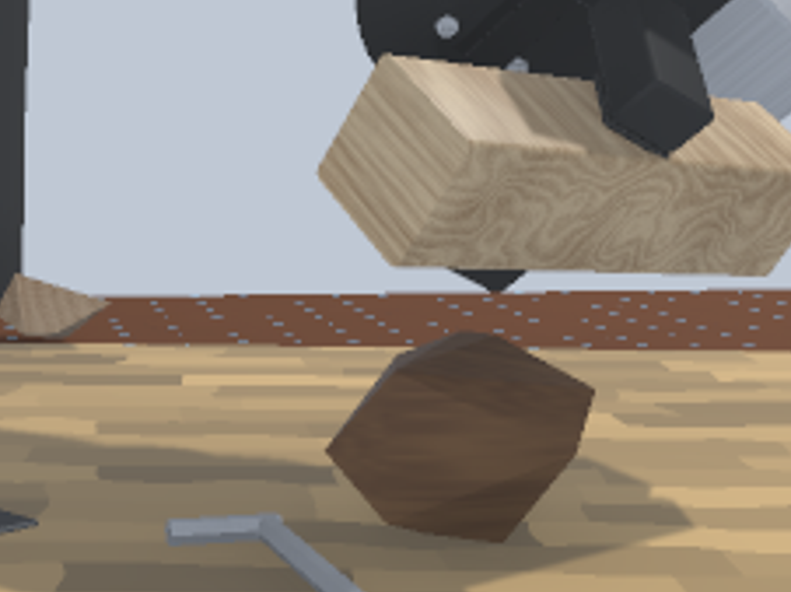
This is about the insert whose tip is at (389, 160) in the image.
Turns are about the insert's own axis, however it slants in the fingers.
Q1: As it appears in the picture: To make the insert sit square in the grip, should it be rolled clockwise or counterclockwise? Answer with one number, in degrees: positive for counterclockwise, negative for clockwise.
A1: -15.7
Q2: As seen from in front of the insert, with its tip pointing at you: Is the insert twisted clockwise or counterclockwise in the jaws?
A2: counterclockwise
